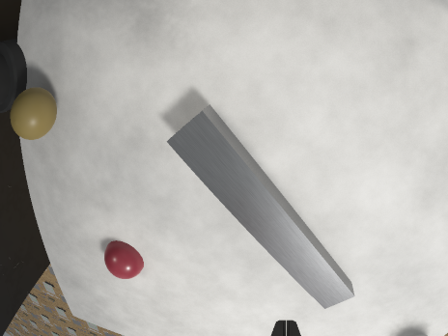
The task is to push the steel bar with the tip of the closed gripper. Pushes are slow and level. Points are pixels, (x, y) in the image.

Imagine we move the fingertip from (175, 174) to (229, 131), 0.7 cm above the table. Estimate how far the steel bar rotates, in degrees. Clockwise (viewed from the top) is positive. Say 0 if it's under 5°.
18
